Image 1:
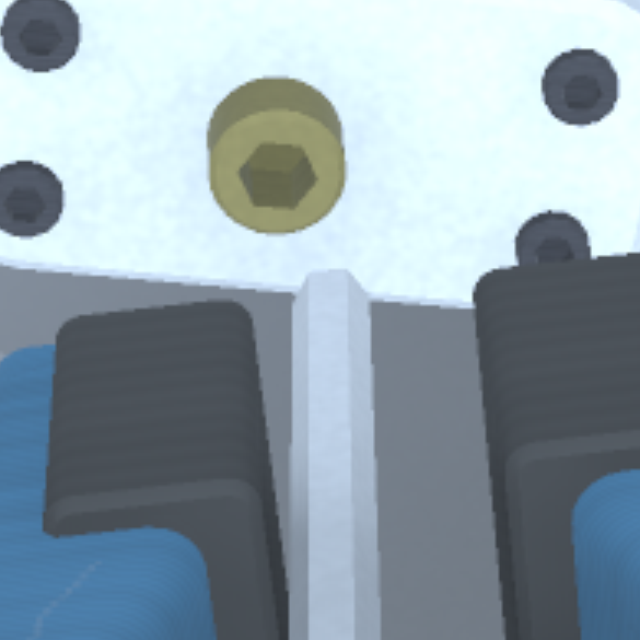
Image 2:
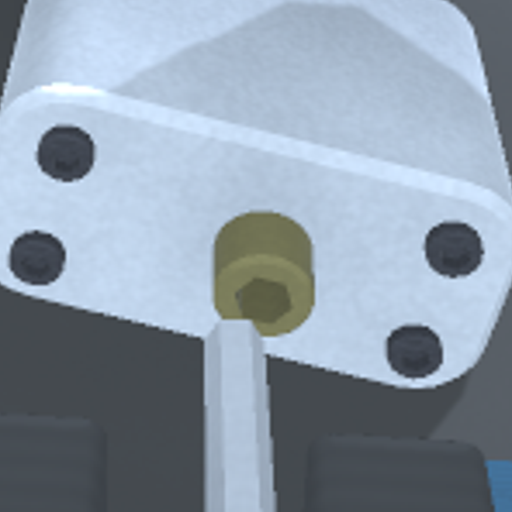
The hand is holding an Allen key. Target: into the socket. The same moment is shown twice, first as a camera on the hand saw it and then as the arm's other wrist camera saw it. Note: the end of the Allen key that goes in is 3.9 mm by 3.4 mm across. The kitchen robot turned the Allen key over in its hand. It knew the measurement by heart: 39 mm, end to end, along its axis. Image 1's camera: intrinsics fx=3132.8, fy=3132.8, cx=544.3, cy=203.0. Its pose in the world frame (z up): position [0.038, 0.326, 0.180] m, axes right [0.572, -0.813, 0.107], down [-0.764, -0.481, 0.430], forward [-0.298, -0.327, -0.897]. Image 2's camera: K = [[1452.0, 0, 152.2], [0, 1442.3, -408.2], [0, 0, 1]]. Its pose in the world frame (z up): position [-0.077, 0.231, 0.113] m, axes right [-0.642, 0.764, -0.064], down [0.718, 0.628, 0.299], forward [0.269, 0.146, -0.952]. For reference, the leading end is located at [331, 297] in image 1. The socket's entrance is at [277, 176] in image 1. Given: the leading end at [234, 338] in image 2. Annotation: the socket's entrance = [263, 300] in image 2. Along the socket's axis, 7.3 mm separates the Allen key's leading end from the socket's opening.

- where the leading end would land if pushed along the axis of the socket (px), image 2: [235, 256]

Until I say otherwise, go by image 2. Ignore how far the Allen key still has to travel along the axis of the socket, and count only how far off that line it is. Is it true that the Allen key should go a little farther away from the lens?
Yes

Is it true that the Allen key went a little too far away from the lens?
No
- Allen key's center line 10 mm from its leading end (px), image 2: [239, 470]

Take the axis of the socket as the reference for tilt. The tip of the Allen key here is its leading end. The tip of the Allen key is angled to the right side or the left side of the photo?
It is angled to the left side.
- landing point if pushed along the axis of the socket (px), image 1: [324, 234]
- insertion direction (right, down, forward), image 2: [0.06, -0.30, 0.95]
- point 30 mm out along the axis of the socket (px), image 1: [298, 462]

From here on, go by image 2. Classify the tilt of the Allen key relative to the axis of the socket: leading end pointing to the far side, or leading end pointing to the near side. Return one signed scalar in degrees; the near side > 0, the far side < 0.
-1

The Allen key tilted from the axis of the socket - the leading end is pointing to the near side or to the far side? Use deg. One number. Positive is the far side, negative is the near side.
1

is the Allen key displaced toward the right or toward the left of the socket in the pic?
toward the left

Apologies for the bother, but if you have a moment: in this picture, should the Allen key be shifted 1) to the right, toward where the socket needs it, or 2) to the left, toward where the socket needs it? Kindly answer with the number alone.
1
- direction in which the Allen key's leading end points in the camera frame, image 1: [-0.07, -0.45, 0.89]
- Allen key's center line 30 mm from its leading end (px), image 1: [335, 628]

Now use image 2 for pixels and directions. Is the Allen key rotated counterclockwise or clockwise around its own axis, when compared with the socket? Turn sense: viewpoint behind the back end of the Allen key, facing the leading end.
counterclockwise

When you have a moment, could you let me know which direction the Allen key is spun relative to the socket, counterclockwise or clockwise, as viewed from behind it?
Counterclockwise
